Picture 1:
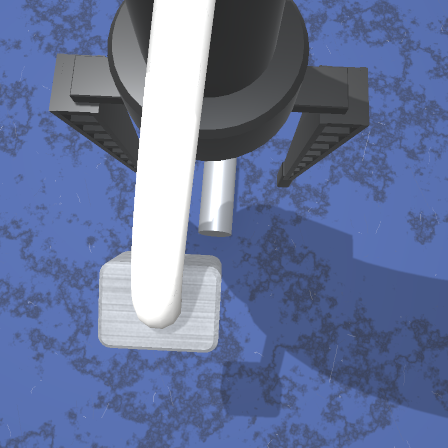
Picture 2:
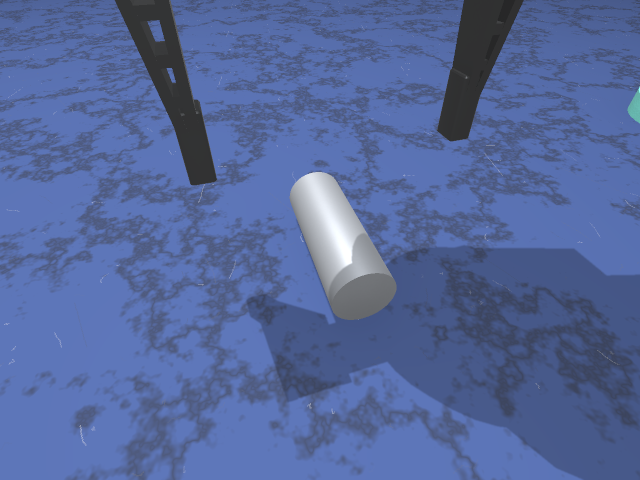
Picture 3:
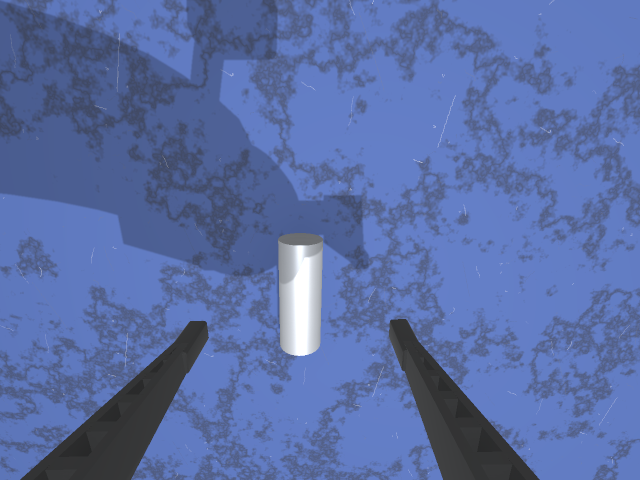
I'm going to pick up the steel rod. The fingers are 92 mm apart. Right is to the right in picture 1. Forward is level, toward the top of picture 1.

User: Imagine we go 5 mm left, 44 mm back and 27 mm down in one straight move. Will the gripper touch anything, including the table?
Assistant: No
